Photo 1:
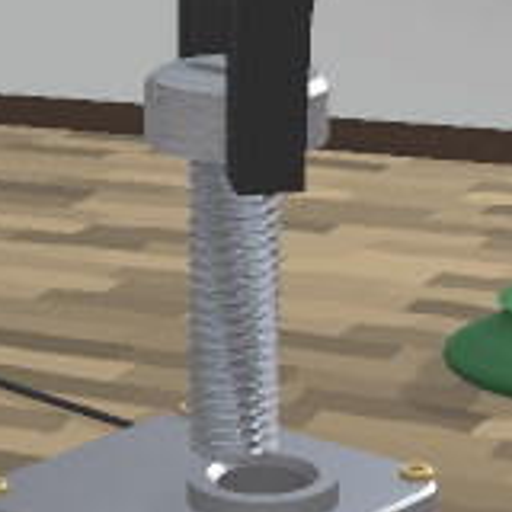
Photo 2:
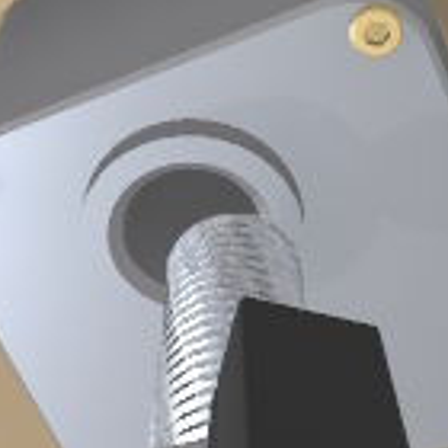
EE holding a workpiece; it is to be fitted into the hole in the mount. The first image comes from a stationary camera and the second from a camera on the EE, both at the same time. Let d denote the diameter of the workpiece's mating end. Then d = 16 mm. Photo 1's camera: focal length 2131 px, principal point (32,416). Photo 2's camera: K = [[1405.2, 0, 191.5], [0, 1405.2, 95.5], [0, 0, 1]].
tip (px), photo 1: (233,446)
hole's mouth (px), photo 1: (262,473)
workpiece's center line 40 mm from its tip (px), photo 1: (234,229)
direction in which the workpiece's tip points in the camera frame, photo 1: [0.03, 0.92, 0.39]
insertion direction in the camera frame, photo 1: [0.04, 0.94, 0.33]
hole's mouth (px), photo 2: (191,237)
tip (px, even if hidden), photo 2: (234,271)
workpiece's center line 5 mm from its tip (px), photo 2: (234,291)
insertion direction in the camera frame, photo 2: [0.04, -0.40, 0.91]
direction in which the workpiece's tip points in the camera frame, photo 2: [0.03, -0.35, 0.94]
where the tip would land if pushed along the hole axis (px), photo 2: (235,245)
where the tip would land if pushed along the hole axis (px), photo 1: (233,476)
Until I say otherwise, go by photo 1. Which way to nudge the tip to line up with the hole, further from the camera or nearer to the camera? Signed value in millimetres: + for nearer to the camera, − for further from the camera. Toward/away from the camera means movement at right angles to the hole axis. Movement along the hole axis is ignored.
-1
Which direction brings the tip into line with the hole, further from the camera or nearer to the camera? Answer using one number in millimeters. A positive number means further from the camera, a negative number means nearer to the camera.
+1
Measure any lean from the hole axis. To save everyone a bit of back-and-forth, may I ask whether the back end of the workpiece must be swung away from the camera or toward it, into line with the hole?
Away
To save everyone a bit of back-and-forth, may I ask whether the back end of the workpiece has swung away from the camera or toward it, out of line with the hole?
Toward
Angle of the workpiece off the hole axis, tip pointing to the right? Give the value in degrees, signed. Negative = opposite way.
-1
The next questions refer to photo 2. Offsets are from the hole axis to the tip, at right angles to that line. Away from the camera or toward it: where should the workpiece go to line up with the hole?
Toward it
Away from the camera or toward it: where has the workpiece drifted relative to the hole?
Away from it
